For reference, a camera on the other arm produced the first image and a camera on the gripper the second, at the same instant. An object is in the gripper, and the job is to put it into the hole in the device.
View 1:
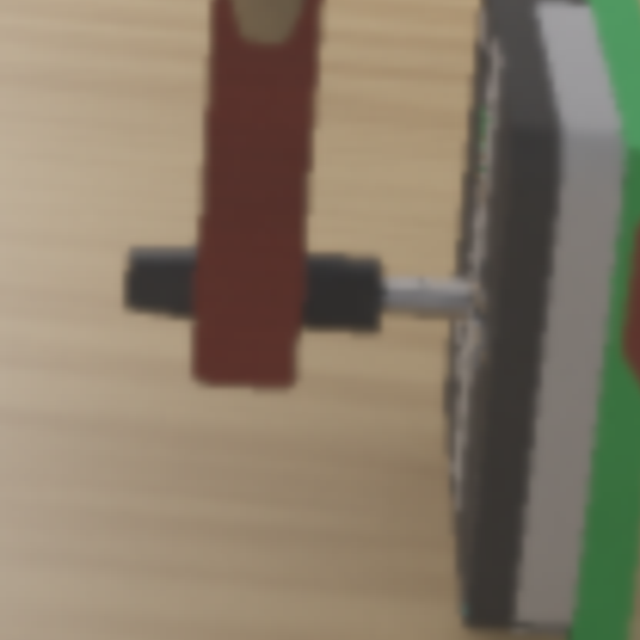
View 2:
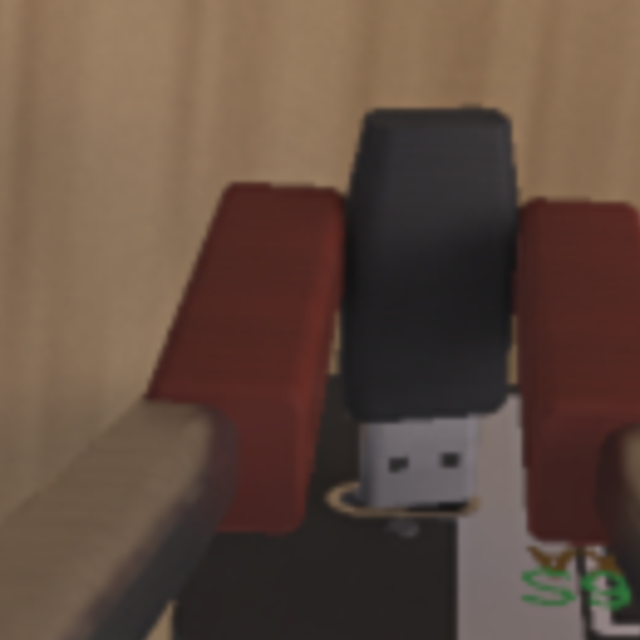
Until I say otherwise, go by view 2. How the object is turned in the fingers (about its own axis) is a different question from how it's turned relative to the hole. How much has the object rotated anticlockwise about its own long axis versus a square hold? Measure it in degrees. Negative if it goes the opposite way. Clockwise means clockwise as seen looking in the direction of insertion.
16
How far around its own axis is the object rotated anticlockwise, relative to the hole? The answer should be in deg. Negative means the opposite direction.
16
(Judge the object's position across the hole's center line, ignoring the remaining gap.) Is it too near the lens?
Yes
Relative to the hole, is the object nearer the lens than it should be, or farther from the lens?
Nearer
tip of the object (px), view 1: [468, 301]
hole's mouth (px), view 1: [479, 322]
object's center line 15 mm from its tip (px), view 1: [280, 288]
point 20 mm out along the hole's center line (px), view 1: [227, 305]
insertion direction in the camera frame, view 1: [1.00, 0.07, -0.05]
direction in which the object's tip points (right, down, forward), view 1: [1.00, 0.07, -0.05]
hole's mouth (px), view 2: [404, 500]
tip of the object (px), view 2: [416, 498]
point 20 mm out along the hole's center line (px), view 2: [418, 228]
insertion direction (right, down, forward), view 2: [-0.07, 0.95, 0.29]
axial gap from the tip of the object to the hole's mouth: 0.9 mm
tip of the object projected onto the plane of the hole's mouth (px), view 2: [416, 510]
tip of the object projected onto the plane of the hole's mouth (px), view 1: [480, 302]
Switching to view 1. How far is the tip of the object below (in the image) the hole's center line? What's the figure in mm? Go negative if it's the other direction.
-1.6
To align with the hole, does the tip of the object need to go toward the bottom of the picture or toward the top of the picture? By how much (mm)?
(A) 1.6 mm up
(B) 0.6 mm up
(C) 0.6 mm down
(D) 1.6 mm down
D
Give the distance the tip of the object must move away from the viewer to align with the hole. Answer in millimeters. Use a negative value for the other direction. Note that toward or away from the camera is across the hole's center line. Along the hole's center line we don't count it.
-0.2
